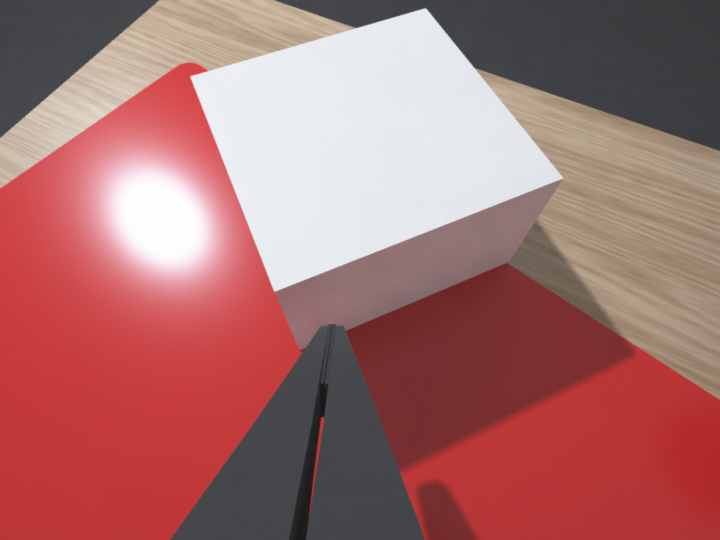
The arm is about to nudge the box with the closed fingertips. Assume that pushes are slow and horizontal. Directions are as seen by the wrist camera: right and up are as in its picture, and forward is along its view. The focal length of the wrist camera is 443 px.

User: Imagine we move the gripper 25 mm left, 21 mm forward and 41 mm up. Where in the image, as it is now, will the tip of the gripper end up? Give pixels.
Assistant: [275, 231]

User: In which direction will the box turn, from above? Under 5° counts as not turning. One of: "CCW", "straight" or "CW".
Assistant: CW

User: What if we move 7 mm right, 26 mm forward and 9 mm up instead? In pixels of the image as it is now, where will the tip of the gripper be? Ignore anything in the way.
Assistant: [353, 308]

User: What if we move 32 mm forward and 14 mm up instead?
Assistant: [337, 295]

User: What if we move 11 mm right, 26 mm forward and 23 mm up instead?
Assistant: [362, 275]
